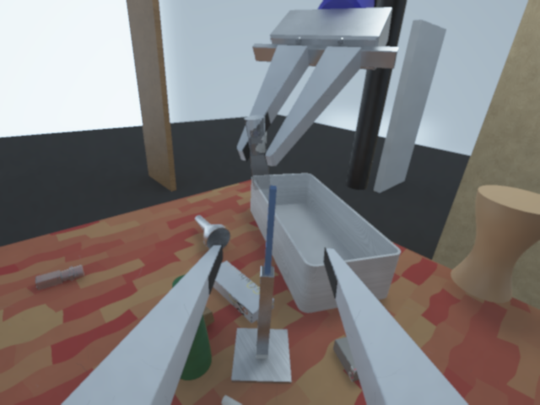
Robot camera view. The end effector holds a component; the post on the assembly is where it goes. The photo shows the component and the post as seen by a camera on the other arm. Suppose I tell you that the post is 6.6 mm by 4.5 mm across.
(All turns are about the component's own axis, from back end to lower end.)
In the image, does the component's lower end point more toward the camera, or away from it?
away
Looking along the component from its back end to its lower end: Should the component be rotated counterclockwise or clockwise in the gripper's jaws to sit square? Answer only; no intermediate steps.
clockwise
